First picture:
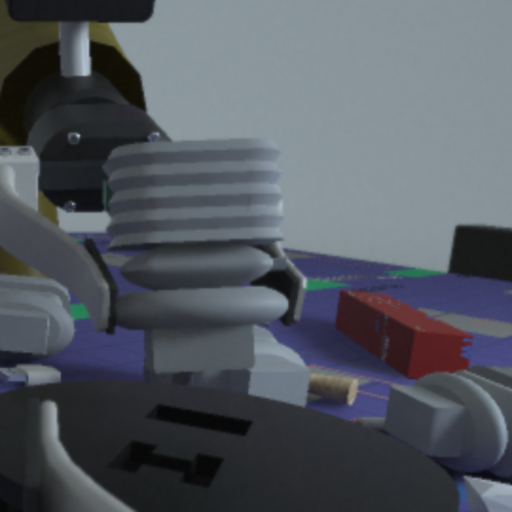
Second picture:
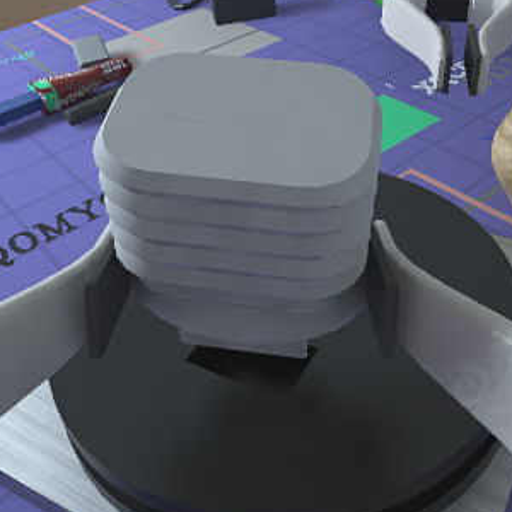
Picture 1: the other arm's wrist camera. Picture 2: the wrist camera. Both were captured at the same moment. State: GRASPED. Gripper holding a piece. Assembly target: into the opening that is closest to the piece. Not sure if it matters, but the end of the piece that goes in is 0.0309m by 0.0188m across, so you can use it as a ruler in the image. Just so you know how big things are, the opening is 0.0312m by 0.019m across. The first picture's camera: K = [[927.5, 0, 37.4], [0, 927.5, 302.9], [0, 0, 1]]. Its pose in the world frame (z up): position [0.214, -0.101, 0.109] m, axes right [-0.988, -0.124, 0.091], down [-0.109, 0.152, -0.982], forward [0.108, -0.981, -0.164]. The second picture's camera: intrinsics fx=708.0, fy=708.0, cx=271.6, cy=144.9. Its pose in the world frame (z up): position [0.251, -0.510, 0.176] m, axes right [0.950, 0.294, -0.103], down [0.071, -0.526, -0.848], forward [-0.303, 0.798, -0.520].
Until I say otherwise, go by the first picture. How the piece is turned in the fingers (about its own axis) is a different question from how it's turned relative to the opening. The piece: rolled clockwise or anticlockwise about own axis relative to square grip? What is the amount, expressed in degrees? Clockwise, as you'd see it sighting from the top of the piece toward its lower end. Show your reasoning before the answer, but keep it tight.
Across its lower end, its midline runs from (152, 371) to (244, 367)
Square in the fingers, that would run from (153, 371) to (242, 366)
So it's rolled about 8° clockwise
So: clockwise, 8 deg

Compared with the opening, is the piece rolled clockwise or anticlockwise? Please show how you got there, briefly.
Across its lower end, its midline runs from (152, 371) to (244, 367)
Matched to the opening, that would run from (152, 370) to (246, 368)
So it's rolled about 21° anticlockwise
So: anticlockwise

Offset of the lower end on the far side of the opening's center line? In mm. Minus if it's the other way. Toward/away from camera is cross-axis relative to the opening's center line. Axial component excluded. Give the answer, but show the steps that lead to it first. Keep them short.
The first picture: lower end at (198, 369), opening at (199, 419)
The second picture: lower end at (249, 319), opening at (251, 354)
Let g be the gap along the axis, d the offset away from the first picture's camera, and s the offset to the right in the first picture
s ≈ -2.2 mm
In the first picture it looks 15.5 mm out along the axis: 0.96 g + 0.26 d = 15.5
In the second picture it looks 8.5 mm out along the axis: 0.68 g - 0.64 d + 0.37 s = 8.5
Solving: g = 15.6 mm, d = 2.0 mm
So: +2.0

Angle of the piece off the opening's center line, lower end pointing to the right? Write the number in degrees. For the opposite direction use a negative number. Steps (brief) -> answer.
Lower end at (198, 369)
50 mm back along its center line: (191, 210)
If it were straight, that would be at (218, 210)
The difference has a component of 26.8 px to the left
At about 3.27 px/mm, that's 26.8 / 3.27 = 8.2 mm
Its top leans asin(8.2 / 50) = 9° that way, so its lower end points to the right
So: +9

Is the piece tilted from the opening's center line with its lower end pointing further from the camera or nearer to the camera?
nearer

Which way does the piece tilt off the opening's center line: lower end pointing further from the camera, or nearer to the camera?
nearer

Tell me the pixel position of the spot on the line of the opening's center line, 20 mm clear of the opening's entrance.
(207, 357)

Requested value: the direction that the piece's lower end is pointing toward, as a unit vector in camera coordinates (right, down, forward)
[0.04, 1.00, -0.01]

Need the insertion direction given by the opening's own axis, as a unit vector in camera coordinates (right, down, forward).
[-0.09, 0.98, 0.16]

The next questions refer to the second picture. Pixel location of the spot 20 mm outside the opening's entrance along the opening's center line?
(242, 300)

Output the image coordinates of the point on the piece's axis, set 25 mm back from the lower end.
(246, 258)

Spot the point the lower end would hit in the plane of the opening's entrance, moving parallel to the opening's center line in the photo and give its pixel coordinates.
(256, 361)

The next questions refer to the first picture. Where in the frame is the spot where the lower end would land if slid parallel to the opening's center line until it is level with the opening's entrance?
(192, 416)
